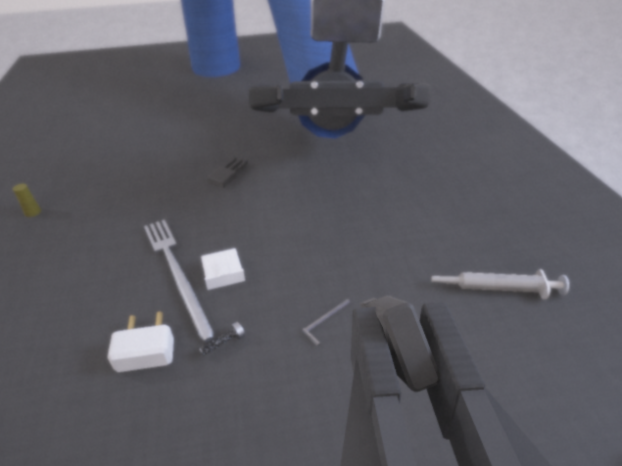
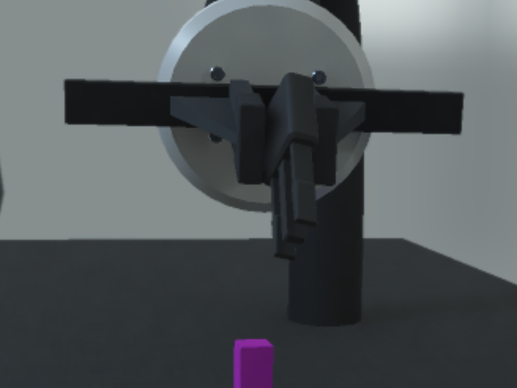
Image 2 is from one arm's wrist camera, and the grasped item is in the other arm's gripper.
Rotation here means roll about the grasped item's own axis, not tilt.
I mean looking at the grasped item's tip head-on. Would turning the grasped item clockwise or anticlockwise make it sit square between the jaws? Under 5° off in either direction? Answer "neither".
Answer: Anticlockwise

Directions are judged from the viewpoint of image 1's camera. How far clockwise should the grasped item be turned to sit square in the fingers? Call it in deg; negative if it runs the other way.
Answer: 17.0
